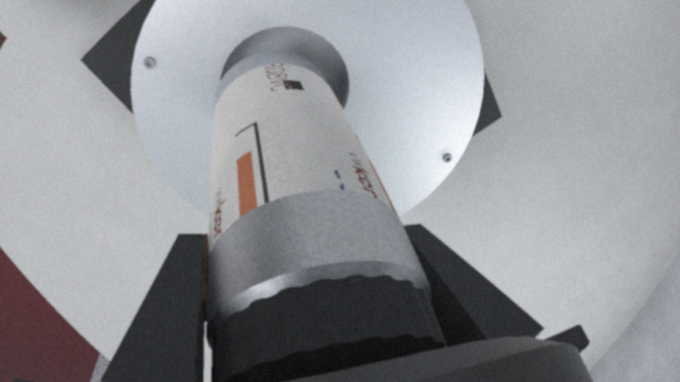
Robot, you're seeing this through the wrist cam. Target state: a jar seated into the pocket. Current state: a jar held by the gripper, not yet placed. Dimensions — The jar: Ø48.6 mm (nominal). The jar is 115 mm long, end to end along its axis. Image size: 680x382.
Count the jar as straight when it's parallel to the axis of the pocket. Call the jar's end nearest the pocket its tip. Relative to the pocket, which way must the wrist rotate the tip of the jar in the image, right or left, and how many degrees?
Right, 6 degrees
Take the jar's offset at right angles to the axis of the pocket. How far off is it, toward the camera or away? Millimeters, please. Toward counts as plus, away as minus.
-3 mm
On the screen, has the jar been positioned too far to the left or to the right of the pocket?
It has been positioned too far to the left.
